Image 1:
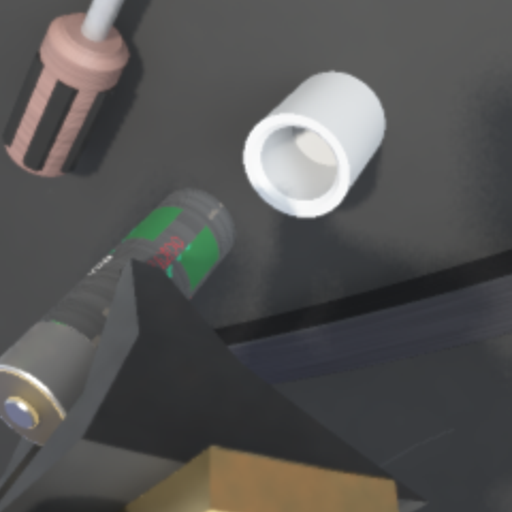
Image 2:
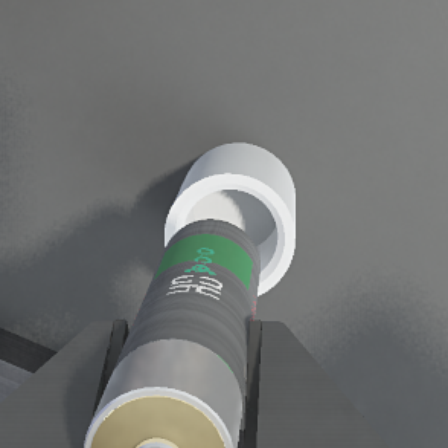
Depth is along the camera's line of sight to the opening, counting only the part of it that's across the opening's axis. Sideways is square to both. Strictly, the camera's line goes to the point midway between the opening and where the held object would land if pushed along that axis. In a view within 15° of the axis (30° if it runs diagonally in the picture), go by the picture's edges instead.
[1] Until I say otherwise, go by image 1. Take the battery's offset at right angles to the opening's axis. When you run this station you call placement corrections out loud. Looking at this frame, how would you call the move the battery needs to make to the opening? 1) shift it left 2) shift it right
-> 2
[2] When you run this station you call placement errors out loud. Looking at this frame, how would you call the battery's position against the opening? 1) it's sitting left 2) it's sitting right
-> 1
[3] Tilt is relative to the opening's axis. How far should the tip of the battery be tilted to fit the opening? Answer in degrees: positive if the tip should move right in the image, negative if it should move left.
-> +2°
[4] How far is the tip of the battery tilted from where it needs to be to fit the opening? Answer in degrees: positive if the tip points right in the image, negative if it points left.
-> -2°
